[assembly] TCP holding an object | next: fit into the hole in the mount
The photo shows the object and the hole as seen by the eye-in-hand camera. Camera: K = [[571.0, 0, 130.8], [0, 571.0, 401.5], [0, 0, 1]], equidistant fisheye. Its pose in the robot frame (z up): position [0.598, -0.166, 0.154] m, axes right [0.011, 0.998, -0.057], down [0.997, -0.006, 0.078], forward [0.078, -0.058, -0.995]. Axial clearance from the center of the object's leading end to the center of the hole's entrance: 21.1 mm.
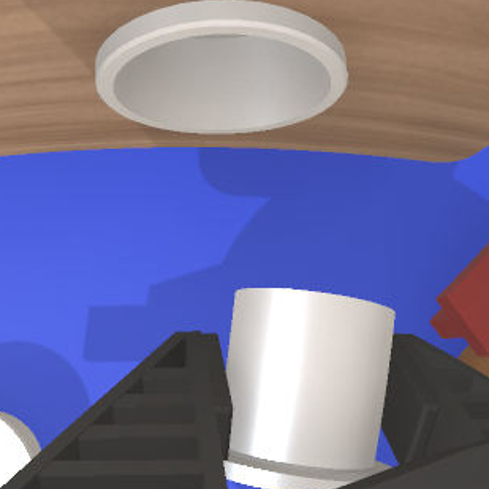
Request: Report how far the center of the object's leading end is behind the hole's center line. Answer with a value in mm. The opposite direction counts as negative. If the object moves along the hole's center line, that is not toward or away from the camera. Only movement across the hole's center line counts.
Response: 20.9
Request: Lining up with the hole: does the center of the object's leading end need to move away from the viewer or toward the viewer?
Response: Toward
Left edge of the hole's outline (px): [117, 99]
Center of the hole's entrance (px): [222, 89]
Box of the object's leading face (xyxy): [235, 287, 395, 316]
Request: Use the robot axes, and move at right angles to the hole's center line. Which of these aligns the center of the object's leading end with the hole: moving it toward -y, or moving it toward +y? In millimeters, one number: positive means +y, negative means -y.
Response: -13.6
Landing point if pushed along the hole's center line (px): [307, 152]
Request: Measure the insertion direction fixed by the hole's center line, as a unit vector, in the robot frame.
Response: [-1.00, 0.00, 0.00]
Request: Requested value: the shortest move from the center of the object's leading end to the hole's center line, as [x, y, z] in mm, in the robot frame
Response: [0.0, -13.6, 18.5]
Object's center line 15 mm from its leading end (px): [301, 414]
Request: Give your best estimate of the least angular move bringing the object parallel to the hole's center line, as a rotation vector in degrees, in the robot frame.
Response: [0, 0, 8]
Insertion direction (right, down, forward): [-0.01, -1.00, -0.08]
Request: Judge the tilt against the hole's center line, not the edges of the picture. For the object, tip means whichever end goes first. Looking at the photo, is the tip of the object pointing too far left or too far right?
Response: It's pointing too far right.
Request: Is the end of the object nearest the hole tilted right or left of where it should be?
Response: right
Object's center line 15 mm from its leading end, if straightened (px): [315, 415]
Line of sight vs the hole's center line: 63°
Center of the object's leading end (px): [315, 302]
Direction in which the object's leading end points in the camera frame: [0.12, -0.99, -0.09]
